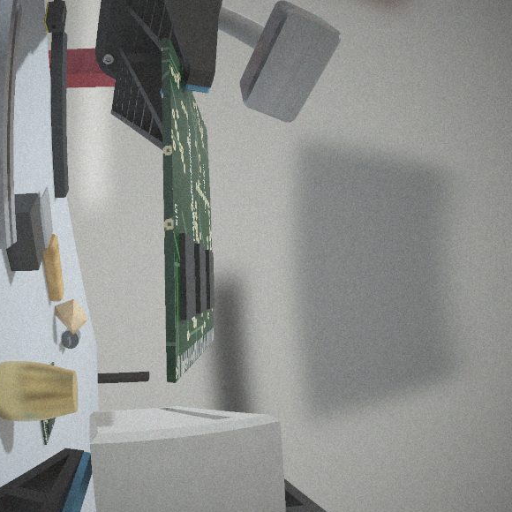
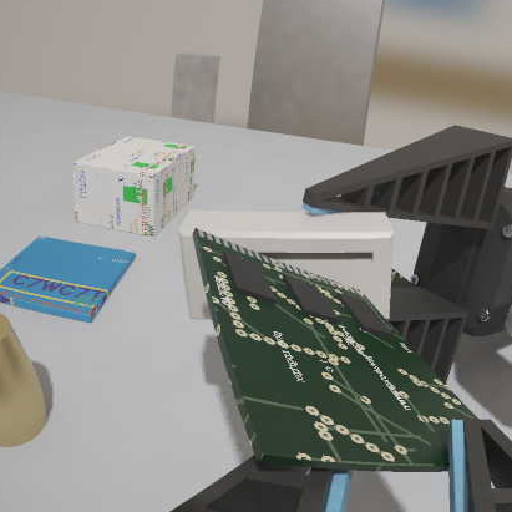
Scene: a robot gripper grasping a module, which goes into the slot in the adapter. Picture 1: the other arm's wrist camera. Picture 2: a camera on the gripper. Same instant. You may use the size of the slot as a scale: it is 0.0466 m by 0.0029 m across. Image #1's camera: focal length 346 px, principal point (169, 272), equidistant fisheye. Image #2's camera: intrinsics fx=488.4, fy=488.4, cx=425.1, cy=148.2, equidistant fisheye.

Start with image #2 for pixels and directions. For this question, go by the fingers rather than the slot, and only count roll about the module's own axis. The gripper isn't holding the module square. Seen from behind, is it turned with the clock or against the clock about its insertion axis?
It's turned with the clock.
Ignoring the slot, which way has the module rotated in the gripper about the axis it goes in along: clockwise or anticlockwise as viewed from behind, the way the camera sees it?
clockwise
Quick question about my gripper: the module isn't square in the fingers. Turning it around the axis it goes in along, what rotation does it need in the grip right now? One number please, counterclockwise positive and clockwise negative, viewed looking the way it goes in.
29°
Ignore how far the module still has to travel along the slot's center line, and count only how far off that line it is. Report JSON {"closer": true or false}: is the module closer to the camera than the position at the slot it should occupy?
{"closer": true}
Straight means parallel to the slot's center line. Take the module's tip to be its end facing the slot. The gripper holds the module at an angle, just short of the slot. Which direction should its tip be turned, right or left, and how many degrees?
Right, 17 degrees
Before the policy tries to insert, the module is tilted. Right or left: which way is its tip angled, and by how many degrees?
Left, 17 degrees
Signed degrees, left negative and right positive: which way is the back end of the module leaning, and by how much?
+17°
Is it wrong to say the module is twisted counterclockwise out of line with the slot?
Yes
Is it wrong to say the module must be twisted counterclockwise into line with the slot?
No
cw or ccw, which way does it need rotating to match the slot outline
ccw
